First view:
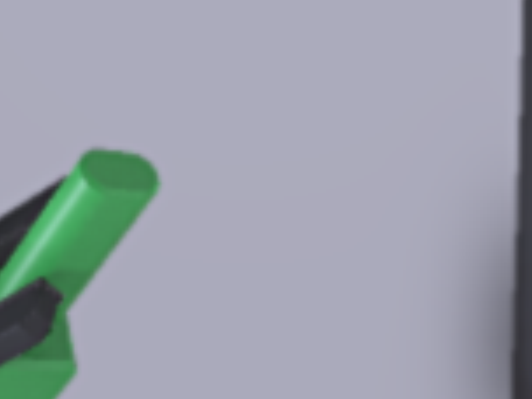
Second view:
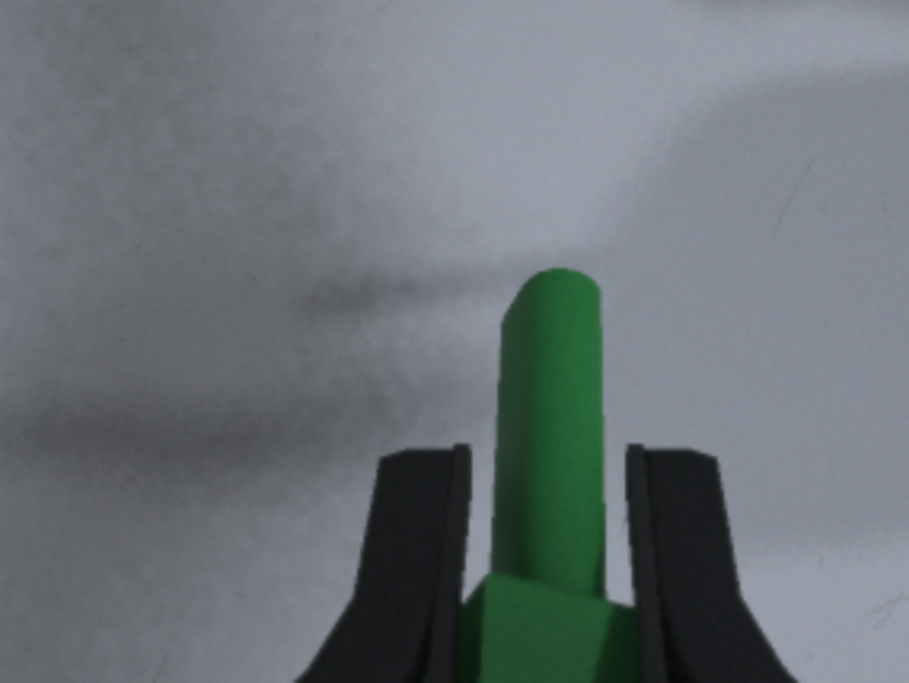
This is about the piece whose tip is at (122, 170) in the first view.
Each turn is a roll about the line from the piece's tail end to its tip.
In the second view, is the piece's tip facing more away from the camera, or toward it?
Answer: Away
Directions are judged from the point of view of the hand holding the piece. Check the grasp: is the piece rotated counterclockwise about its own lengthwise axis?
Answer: No
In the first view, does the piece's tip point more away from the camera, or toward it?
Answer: Toward
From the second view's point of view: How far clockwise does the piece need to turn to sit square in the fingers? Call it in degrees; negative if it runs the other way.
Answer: -24
